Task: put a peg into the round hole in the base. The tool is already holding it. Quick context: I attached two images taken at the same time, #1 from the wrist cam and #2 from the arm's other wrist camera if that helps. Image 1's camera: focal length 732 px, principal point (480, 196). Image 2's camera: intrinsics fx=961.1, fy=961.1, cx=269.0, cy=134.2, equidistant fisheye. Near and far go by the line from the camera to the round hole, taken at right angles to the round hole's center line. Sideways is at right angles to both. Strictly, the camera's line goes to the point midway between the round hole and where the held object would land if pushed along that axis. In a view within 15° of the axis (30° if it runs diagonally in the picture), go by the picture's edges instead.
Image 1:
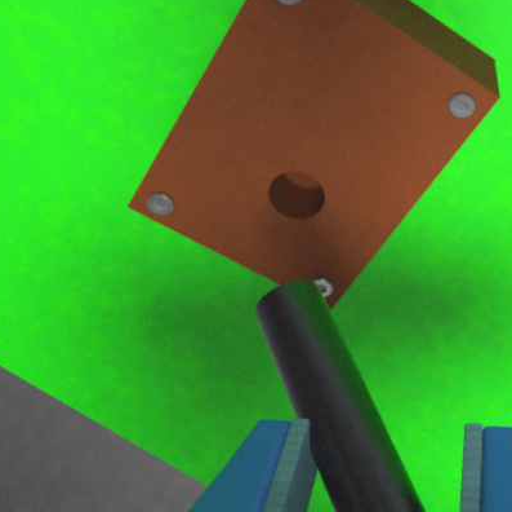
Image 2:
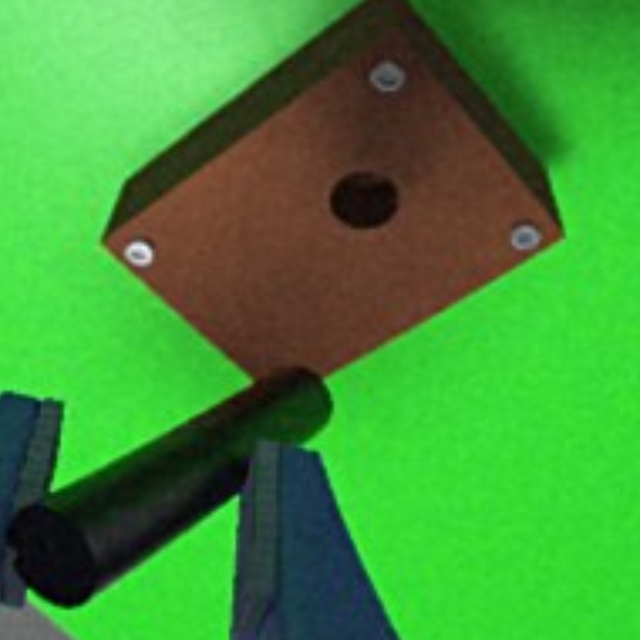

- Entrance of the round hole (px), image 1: (296, 195)
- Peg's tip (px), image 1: (288, 302)
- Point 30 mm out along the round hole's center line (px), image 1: (265, 283)
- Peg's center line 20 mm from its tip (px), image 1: (335, 410)
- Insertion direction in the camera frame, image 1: [-0.03, -0.51, 0.86]
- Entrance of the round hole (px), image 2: (364, 201)
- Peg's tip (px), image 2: (297, 402)
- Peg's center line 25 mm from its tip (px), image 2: (202, 464)
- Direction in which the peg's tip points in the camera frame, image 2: [0.45, -0.04, 0.89]
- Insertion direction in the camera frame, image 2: [0.09, -0.49, 0.87]
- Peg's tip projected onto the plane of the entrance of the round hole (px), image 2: (313, 221)
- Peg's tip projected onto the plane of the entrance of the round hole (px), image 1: (327, 169)

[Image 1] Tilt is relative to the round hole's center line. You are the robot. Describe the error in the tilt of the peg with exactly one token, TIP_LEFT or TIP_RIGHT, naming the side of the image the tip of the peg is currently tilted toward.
TIP_LEFT

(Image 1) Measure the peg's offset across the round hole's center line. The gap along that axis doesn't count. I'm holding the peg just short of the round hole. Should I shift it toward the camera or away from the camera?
I should shift it away from the camera.

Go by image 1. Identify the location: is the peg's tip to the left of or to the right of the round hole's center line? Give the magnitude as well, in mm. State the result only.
4 mm right

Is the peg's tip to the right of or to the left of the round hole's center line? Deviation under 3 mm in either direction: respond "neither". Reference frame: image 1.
Right

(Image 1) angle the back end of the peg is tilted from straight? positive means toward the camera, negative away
-8°

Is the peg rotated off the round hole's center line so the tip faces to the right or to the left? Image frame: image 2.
Right

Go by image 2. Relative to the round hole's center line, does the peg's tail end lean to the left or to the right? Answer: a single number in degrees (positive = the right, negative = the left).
-22

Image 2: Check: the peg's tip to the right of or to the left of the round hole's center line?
Left

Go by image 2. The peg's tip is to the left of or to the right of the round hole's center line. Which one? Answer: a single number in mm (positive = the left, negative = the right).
8
